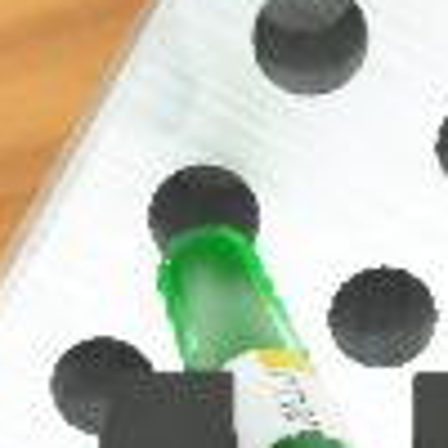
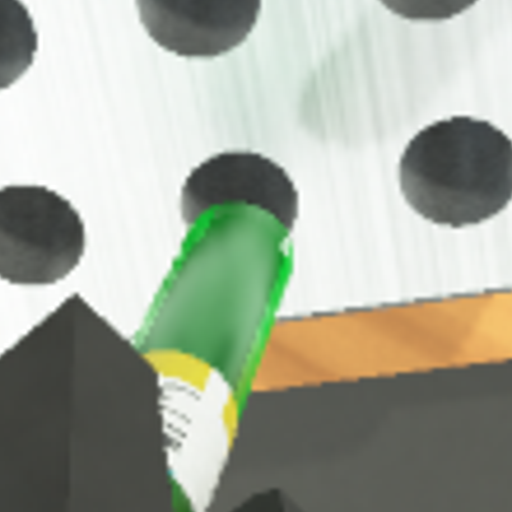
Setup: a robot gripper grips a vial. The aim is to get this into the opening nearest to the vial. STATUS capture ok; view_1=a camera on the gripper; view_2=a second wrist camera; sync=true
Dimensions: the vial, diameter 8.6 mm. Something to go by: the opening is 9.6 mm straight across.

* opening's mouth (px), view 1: [204, 219]
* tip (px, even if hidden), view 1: [208, 273]
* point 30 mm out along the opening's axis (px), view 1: [192, 342]
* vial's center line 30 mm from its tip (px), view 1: [268, 414]
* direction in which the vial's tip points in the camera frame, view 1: [-0.18, -0.37, 0.91]
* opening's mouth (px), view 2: [239, 205]
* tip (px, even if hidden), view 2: [240, 251]
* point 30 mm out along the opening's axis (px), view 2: [215, 401]
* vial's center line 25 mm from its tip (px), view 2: [181, 386]
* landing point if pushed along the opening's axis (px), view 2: [247, 190]
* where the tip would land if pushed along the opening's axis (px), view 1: [211, 234]

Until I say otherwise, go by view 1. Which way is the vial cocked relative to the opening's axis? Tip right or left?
left

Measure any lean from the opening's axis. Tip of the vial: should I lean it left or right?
Right.

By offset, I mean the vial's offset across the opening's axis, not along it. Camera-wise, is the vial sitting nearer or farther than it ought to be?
farther

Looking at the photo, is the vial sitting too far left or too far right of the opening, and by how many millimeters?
Too far right, 1 mm

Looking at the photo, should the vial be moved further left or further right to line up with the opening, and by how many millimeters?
Further left, 1 mm

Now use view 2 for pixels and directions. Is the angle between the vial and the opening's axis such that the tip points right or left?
right

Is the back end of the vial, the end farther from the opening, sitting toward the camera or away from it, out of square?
Toward the camera

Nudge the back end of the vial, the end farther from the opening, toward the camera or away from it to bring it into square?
Away from it
